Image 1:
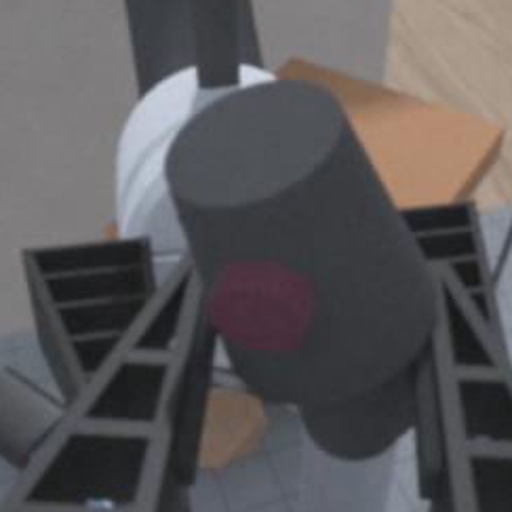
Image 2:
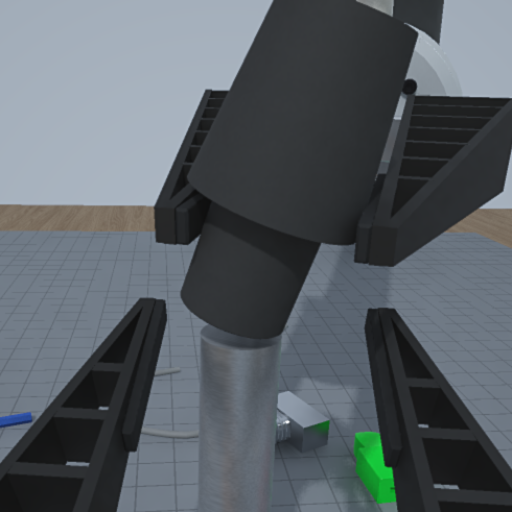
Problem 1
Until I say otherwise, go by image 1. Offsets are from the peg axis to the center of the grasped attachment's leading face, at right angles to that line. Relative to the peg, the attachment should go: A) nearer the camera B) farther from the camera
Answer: A

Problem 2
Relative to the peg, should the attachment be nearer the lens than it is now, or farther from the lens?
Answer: Nearer

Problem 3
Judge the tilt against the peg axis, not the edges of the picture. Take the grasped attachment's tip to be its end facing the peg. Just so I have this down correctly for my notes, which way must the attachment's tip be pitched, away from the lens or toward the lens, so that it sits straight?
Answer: Toward

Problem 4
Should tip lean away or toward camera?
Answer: toward

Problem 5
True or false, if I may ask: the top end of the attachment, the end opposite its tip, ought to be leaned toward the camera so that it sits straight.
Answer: False

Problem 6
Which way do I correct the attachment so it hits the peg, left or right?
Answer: left

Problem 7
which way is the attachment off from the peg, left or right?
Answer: right

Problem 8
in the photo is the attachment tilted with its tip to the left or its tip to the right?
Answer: right

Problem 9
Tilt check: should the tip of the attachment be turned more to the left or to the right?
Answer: left

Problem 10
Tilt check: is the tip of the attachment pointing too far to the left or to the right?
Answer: right
